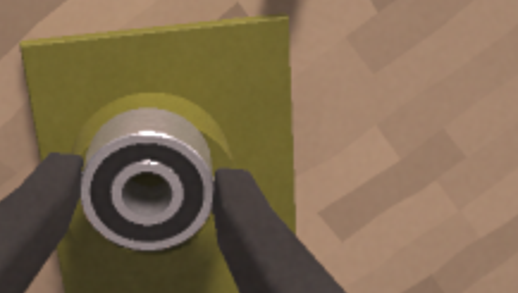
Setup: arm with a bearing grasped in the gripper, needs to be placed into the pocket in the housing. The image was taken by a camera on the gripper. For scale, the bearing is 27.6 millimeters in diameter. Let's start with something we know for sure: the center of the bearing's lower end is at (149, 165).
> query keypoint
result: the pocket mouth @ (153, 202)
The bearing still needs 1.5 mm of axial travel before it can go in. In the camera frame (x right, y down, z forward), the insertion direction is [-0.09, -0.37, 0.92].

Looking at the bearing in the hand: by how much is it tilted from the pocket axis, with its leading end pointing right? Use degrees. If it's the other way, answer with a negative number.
3.7
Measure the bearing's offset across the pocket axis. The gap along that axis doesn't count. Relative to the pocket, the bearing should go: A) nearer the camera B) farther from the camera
B
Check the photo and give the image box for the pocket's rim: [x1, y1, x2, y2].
[92, 146, 214, 254]
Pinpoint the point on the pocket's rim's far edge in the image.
(158, 254)
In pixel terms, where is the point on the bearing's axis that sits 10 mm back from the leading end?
(147, 187)
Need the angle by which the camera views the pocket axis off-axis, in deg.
27.6°
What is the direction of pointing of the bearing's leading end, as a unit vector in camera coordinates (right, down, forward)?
[-0.03, -0.41, 0.91]
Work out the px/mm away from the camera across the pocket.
3.9
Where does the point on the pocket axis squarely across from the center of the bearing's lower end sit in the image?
(154, 205)
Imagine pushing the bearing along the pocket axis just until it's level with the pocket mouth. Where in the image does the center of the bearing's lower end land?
(148, 162)
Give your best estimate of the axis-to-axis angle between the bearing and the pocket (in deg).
4.1°
